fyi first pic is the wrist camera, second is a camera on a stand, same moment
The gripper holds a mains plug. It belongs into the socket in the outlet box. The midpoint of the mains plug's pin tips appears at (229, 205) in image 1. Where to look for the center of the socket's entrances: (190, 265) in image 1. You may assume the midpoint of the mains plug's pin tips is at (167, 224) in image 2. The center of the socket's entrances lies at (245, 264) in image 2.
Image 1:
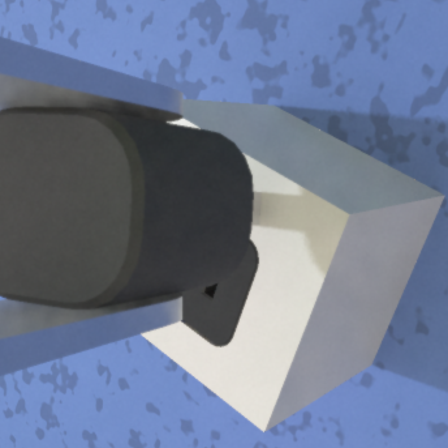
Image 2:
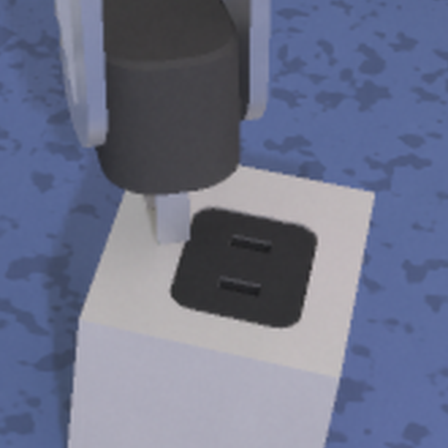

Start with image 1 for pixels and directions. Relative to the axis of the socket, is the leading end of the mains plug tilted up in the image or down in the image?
down
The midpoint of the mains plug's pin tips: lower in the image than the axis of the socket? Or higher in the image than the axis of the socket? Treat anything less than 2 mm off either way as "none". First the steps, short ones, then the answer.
Leading end at (229, 205), socket at (190, 265)
Gap along the axis ≈ 1.3 mm
Pushed straight in, it lands at (234, 205)
Its miss has a component of 50.7 px up in the image
Scale that way ≈ 4.99 px/mm
Offset = 50.7 / 4.99 = 10.2 mm
Answer: higher
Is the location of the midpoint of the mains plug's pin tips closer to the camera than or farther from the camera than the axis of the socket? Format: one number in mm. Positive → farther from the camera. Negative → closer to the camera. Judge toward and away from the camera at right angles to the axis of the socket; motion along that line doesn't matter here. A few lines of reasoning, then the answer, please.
Image 1: leading end at (229, 205), socket at (190, 265)
Image 2: leading end at (167, 224), socket at (245, 264)
Let g be the gap along the axis, d the offset away from image 1's camera, and s the offset downward in image 1
s ≈ -10.2 mm
In image 1 it looks -9.5 mm out along the axis: 0.71 g + 0.71 d + 0.04 s = -9.5
In image 2 it looks 5.3 mm out along the axis: 0.75 g - 0.56 d + 0.36 s = 5.3
Solving: g = 1.4 mm, d = -14.2 mm
Answer: -14.2
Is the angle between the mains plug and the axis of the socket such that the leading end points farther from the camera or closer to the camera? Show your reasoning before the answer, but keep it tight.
If it were straight, the mains plug would be seen about 41° from end-on
It's seen about 33° from end-on
Its tail end leans 41 - 33 = 8° closer to the camera, so its leading end points farther from the camera
Answer: farther
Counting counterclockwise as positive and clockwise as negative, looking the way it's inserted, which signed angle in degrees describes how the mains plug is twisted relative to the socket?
23°
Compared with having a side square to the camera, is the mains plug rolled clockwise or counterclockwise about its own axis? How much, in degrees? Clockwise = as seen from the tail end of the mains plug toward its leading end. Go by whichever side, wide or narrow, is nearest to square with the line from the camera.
clockwise, 4°
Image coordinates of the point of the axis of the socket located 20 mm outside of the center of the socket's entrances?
(110, 283)
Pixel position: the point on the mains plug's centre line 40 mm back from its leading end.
(68, 206)
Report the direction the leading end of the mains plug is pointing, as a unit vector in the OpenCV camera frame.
[0.35, 0.01, 0.94]
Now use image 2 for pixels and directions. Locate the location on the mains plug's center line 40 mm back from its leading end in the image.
(161, 44)
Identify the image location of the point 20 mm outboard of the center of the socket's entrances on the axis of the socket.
(258, 185)
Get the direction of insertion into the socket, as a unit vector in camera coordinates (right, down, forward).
[-0.01, 0.76, 0.65]
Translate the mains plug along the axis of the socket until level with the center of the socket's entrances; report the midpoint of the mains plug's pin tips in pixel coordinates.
(166, 229)
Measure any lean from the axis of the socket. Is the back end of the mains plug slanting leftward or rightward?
It slants leftward.
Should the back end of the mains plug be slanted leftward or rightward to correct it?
It should be slanted rightward.
